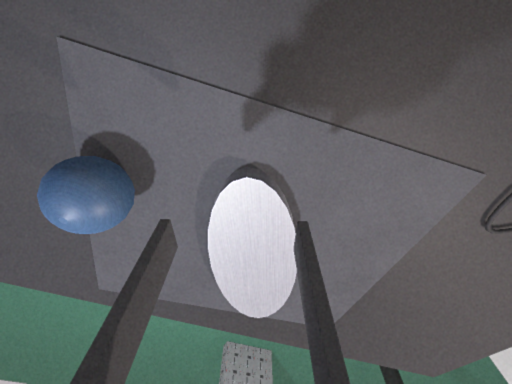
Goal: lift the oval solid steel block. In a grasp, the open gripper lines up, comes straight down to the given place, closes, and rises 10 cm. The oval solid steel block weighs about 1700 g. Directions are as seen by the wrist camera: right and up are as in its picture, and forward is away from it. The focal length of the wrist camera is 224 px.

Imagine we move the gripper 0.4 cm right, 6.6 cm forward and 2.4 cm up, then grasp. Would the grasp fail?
Yes

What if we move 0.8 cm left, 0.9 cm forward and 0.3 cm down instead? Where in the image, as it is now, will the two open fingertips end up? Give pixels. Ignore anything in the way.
(166, 234) and (276, 235)

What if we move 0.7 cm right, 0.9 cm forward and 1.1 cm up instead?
(195, 206) and (305, 208)

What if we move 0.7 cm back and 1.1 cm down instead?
(169, 262) and (297, 264)

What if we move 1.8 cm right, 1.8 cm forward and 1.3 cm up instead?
(221, 202) and (322, 203)

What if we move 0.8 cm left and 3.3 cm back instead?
(111, 251) and (287, 254)

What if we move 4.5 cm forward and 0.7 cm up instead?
(199, 209) and (282, 211)

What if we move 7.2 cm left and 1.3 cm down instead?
(17, 261) and (136, 263)

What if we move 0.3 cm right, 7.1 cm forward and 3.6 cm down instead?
(211, 262) and (282, 263)
